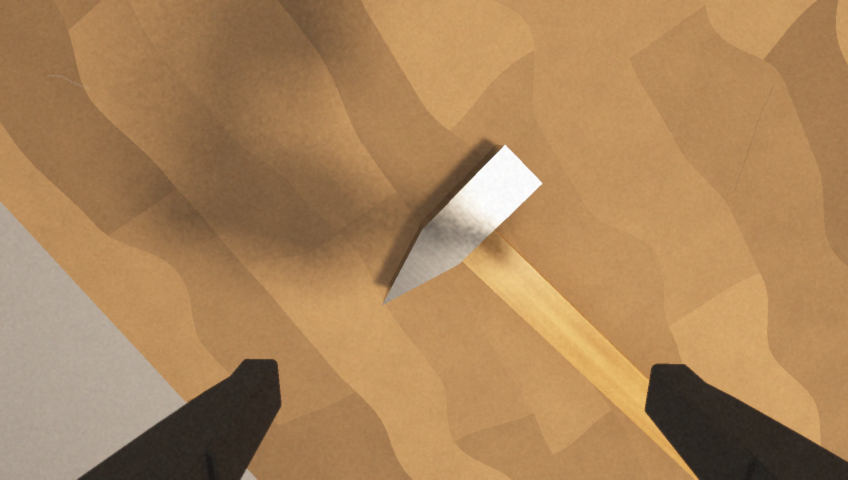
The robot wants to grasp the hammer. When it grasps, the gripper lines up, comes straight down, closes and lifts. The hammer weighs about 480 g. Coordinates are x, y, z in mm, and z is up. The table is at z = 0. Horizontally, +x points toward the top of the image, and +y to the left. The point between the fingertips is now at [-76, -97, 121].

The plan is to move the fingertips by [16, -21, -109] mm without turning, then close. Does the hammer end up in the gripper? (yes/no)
yes

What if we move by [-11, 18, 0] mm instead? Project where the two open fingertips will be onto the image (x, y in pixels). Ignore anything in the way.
[221, 415] and [578, 420]

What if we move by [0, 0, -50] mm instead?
[325, 309] and [580, 312]
